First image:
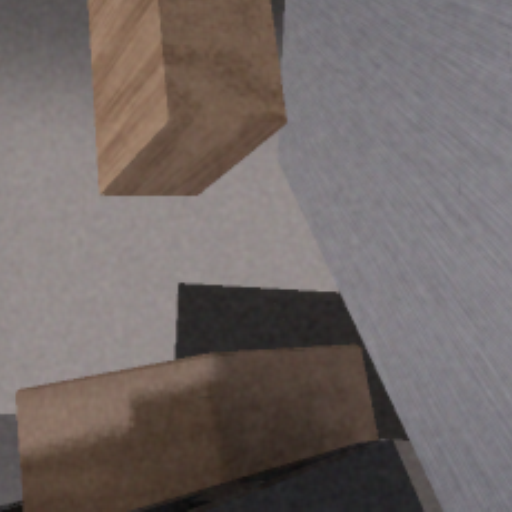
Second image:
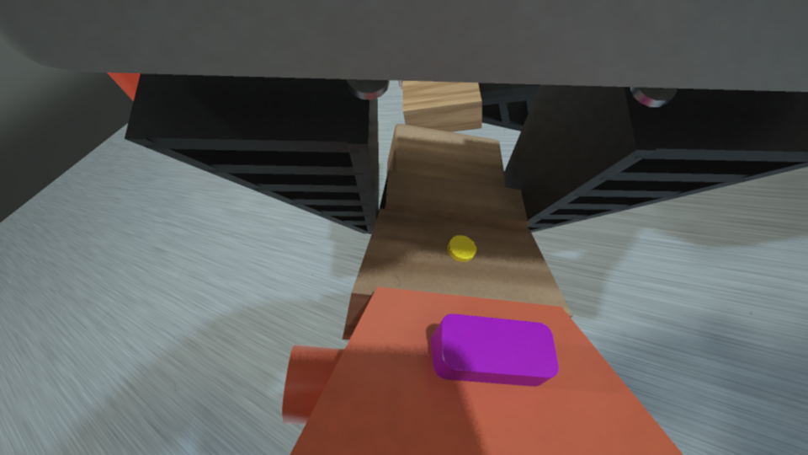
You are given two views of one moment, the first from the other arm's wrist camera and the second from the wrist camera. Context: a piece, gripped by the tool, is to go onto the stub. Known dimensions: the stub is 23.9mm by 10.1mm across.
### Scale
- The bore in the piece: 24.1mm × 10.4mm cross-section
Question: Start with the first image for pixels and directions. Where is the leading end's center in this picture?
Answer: (175, 368)

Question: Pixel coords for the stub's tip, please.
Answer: (184, 162)

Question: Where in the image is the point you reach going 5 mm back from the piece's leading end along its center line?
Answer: (183, 434)

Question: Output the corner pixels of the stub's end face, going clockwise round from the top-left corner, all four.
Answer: (168, 120), (287, 123), (197, 196), (99, 195)

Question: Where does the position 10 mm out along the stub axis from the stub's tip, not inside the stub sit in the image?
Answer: (195, 277)

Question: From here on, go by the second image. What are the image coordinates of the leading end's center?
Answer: (441, 151)

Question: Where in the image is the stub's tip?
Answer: (443, 119)

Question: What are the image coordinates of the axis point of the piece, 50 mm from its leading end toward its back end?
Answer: (449, 315)

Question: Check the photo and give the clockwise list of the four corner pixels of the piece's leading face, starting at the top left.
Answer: (395, 122), (500, 139), (481, 177), (386, 162)

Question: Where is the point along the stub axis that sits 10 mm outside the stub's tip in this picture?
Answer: (445, 140)

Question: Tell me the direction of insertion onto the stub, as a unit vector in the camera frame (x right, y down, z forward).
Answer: [0.00, -0.78, 0.62]

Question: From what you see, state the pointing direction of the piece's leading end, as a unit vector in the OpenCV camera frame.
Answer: [0.02, -0.82, 0.57]

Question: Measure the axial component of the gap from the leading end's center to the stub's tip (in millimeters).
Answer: 17.2 mm

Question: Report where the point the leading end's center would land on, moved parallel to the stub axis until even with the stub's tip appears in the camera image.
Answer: (438, 114)

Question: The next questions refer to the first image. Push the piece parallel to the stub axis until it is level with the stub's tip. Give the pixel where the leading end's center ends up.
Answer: (158, 166)

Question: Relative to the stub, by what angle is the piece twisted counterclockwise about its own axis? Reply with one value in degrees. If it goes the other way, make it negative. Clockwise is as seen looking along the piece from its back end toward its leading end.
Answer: -20

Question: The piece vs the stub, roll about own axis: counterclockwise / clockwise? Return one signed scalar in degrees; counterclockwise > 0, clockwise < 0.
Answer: -20

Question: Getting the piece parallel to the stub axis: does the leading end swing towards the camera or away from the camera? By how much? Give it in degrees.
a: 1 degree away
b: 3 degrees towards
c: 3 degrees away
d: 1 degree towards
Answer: c

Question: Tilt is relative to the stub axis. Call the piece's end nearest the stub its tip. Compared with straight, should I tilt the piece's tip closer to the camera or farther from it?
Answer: Farther from the camera.

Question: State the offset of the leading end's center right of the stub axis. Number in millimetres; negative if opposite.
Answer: -2.4

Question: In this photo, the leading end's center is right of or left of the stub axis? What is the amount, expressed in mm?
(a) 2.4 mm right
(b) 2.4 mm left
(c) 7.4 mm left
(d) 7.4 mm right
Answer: b

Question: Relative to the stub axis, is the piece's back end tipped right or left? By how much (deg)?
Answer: right, 3 degrees

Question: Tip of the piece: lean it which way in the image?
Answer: Right

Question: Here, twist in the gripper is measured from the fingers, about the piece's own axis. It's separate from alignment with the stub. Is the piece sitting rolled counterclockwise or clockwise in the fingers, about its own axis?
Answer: clockwise

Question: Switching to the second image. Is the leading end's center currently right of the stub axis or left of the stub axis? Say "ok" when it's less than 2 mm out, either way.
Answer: ok
